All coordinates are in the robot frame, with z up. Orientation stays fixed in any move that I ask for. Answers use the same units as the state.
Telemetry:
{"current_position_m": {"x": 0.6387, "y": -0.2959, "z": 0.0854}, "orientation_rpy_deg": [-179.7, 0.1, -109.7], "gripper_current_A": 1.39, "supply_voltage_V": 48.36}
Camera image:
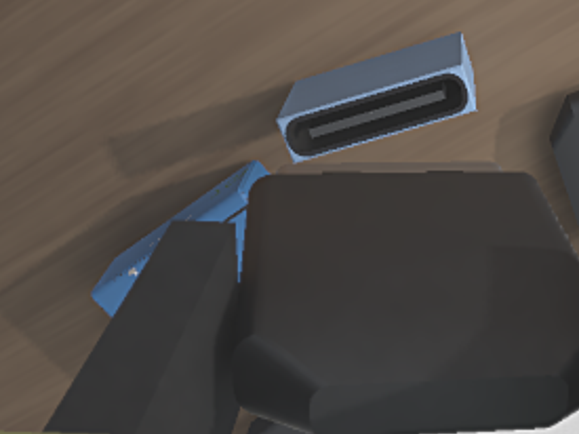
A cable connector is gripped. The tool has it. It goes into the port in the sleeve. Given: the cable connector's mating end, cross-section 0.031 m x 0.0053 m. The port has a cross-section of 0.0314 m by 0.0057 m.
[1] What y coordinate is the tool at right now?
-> -0.2959
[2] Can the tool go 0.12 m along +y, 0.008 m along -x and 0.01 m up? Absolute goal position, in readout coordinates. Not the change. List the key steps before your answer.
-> Now at {"x": 0.6387, "y": -0.2959, "z": 0.0854}
Move by {"x": -0.0080, "y": 0.1200, "z": 0.0100}
x: 0.6387 - 0.0080 = 0.6307
y: -0.2959 + 0.1200 = -0.1759
z: 0.0854 + 0.0100 = 0.0954
Answer: {"x": 0.6307, "y": -0.1759, "z": 0.0954}
